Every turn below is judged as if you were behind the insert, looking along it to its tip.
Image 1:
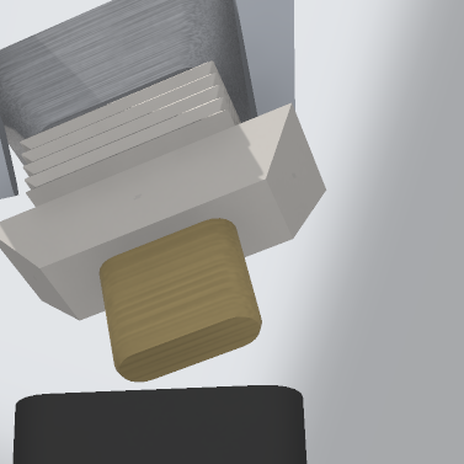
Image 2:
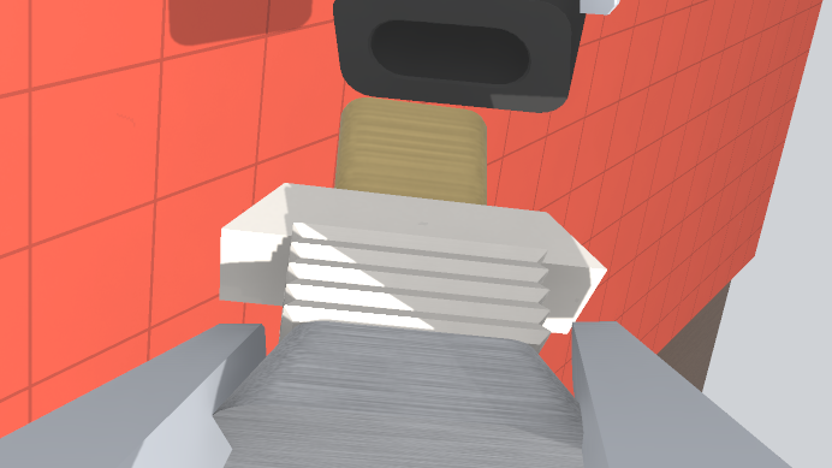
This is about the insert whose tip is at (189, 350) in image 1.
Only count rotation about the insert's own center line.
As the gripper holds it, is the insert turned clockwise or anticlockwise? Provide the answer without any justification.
Clockwise

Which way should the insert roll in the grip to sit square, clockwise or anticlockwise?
Anticlockwise
